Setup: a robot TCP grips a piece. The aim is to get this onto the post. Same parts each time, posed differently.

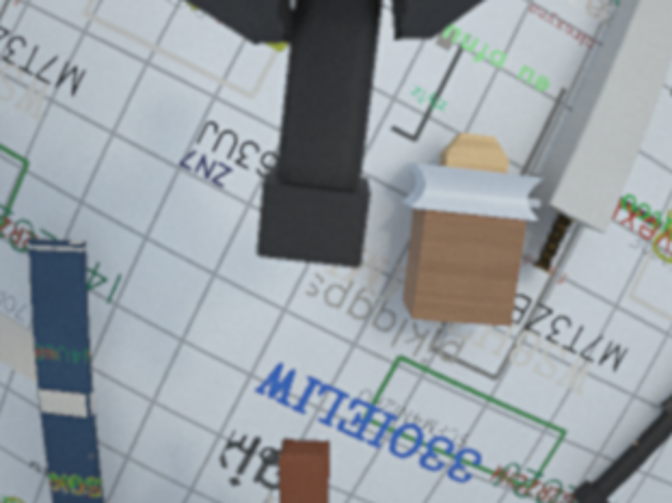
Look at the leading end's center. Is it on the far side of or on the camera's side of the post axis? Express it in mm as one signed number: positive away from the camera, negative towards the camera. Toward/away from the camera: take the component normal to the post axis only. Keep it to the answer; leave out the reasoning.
-2.1
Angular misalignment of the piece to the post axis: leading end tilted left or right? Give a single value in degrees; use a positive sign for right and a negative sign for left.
-4

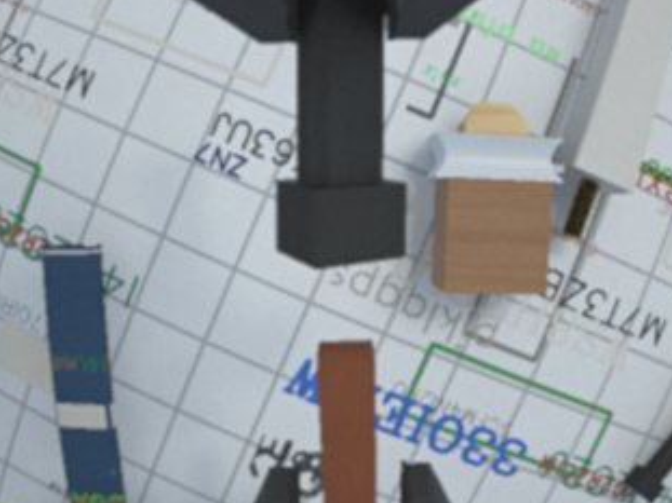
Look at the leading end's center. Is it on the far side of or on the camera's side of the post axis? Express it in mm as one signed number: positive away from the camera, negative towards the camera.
-2.1
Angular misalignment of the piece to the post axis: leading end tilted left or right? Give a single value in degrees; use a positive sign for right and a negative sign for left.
-2
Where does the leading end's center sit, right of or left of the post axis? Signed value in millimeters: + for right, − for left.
-0.4

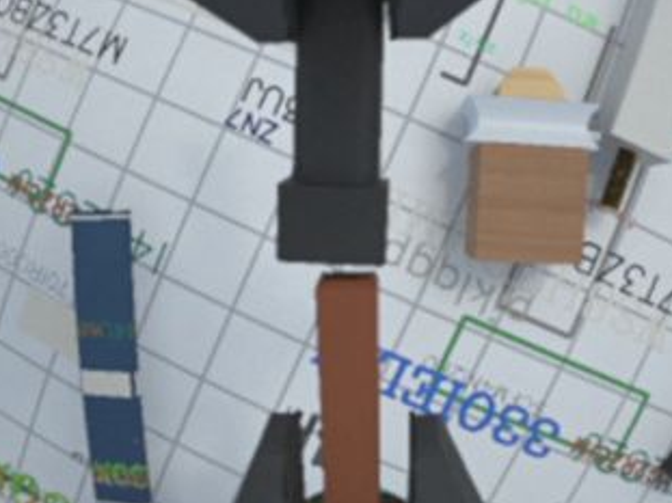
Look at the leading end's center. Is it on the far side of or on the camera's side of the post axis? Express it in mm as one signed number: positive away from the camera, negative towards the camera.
0.4
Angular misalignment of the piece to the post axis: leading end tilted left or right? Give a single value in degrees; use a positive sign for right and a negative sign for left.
-3
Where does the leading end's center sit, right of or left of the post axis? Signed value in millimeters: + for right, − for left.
-1.5

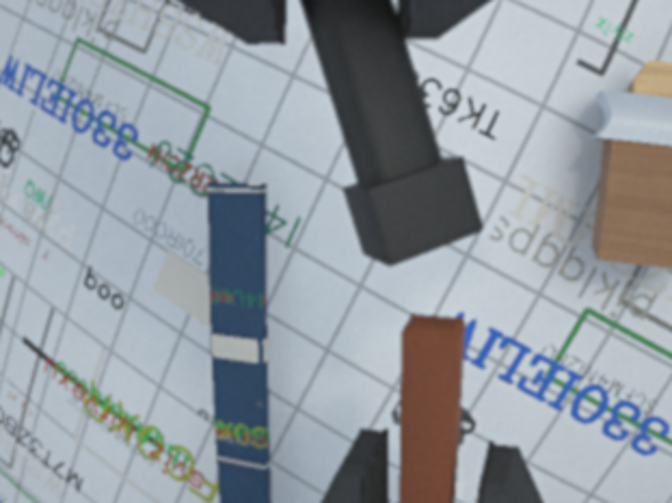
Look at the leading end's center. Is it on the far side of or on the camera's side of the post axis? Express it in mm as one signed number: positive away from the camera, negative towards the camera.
-0.8
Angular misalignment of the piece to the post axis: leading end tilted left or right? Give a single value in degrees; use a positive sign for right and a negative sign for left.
16
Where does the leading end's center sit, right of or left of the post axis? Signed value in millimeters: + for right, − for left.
-1.6

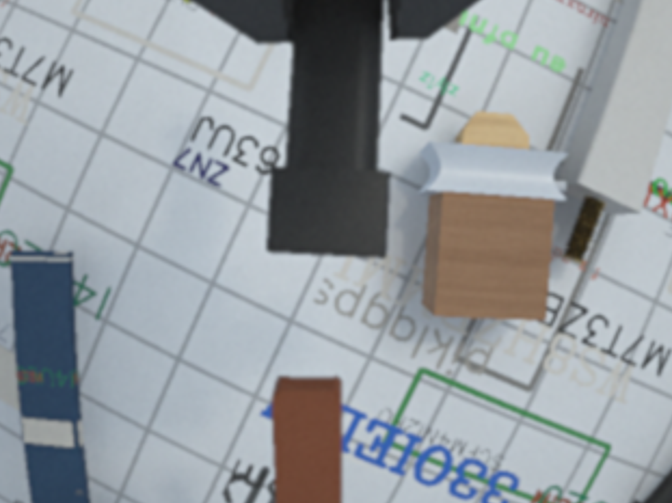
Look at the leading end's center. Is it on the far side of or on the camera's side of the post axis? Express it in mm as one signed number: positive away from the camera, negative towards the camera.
5.8
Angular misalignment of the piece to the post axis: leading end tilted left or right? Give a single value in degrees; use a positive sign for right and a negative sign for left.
-3
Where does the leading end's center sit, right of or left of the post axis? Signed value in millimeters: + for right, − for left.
2.3

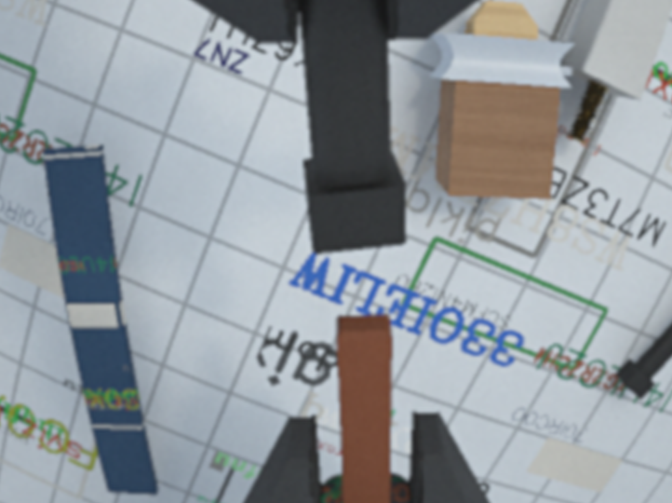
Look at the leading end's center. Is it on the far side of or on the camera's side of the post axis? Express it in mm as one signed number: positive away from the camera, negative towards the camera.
8.4
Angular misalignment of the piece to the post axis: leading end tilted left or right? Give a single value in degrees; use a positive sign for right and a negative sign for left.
1
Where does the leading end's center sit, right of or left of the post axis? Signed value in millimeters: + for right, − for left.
-0.9

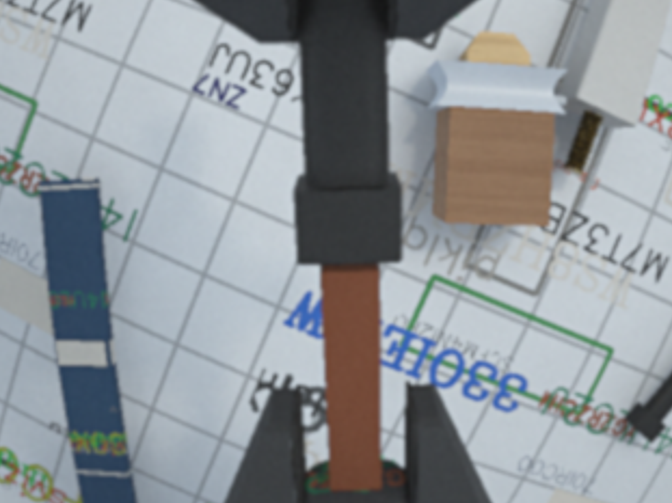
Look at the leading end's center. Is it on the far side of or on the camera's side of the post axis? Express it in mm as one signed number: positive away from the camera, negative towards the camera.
0.0
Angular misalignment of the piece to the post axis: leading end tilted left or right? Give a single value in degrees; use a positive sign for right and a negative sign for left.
0
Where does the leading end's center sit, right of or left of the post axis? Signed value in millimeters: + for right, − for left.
0.0
